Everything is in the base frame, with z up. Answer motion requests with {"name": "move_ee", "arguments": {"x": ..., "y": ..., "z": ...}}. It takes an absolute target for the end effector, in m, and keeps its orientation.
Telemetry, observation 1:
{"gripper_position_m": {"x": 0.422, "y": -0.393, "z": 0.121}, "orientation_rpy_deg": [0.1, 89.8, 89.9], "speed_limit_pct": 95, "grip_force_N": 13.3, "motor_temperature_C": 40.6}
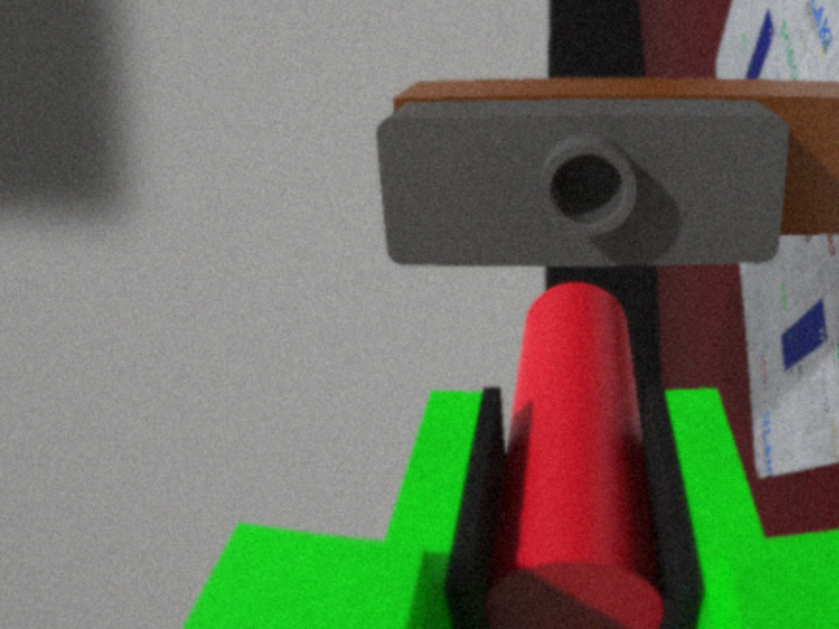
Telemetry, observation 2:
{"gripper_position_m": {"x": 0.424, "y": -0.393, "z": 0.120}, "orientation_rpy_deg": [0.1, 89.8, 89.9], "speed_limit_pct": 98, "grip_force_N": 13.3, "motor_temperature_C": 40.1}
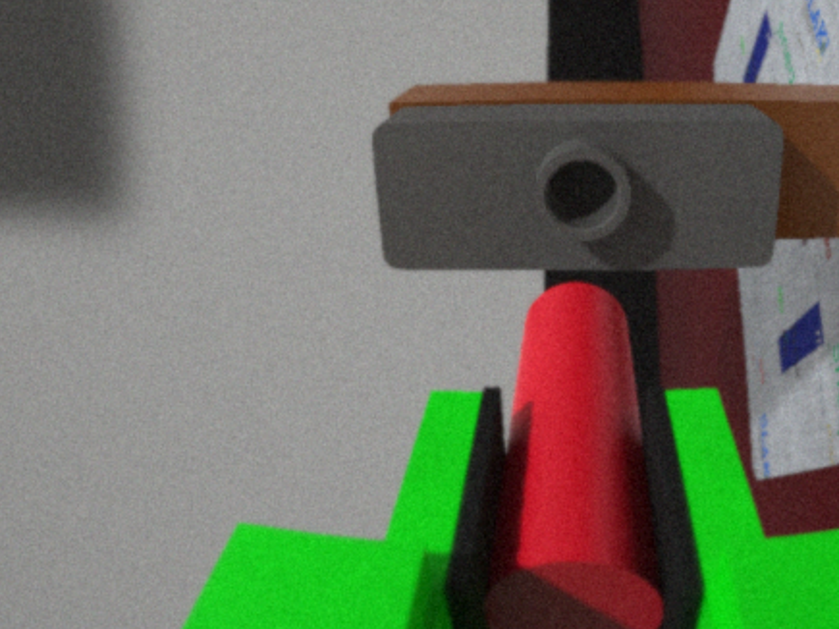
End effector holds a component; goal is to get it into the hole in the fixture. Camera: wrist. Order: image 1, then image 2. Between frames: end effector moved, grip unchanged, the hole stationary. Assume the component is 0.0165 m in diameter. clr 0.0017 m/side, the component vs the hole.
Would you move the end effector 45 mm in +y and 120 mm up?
{"name": "move_ee", "arguments": {"x": 0.424, "y": -0.348, "z": 0.240}}
